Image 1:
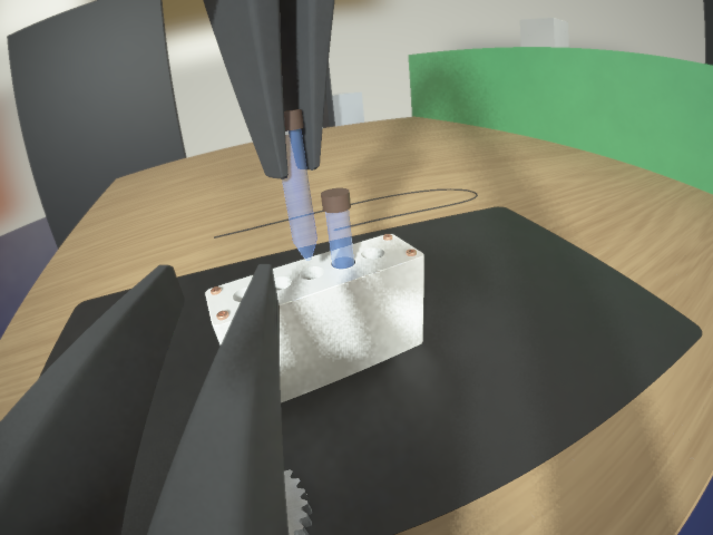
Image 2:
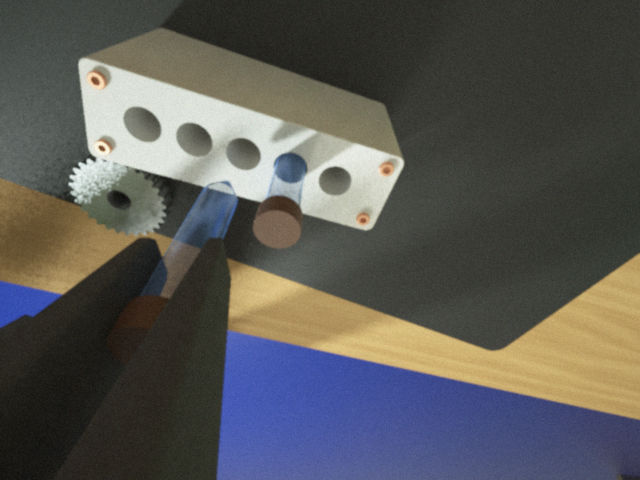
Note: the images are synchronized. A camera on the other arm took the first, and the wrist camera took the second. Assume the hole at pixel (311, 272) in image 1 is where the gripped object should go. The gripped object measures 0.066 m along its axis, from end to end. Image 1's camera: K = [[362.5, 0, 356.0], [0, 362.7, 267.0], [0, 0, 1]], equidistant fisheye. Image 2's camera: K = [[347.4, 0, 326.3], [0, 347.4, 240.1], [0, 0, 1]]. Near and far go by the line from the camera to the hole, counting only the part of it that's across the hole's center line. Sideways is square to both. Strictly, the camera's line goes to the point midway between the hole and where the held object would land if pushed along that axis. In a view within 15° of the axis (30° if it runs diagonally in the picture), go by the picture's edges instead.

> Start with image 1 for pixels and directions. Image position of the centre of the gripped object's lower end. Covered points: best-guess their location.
[308, 259]

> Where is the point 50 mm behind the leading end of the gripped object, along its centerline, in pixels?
[290, 149]

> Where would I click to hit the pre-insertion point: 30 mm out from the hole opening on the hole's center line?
[302, 214]

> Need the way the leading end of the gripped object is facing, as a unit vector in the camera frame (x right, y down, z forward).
[0.10, 0.88, 0.45]

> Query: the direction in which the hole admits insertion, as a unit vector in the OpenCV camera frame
[0.09, 0.87, 0.49]

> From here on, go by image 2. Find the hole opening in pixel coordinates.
[243, 154]

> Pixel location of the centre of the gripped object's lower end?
[227, 183]

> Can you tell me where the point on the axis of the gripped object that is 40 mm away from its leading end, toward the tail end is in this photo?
[189, 260]

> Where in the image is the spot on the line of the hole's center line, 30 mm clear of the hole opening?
[221, 200]

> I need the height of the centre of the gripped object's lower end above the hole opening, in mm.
11 mm

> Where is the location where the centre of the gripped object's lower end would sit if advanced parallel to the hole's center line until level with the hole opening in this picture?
[234, 168]

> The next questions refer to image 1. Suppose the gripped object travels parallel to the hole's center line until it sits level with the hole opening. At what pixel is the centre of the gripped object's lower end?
[312, 280]

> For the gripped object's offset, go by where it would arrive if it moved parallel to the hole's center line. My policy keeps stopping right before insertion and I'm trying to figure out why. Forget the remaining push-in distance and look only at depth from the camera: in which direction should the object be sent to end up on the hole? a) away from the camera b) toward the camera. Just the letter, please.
a

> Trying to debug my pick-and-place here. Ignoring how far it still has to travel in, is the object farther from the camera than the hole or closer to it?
Closer

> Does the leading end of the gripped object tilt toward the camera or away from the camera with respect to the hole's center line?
Toward

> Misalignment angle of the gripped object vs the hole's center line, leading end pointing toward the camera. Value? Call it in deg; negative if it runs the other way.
3
